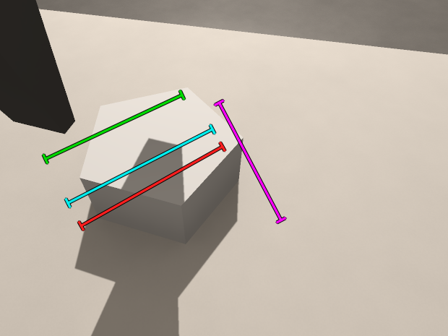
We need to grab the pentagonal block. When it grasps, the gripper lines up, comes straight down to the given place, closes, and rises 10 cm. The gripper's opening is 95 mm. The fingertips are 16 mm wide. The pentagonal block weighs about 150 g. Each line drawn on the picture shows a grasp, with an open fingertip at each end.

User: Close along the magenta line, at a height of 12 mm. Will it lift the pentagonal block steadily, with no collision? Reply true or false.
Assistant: false
